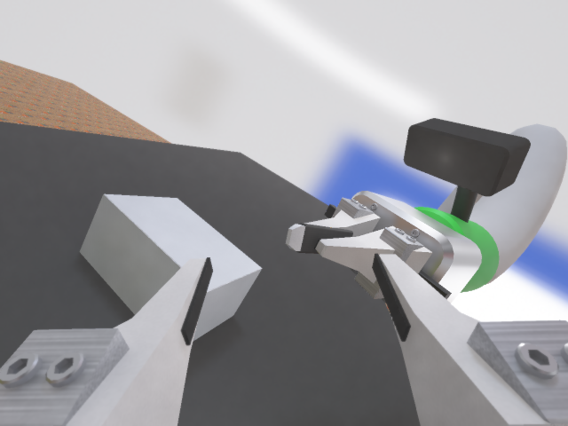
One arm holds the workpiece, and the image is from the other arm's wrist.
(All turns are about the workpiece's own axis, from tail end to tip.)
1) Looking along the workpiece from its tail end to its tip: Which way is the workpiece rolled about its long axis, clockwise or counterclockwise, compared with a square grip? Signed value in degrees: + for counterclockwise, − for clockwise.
-19
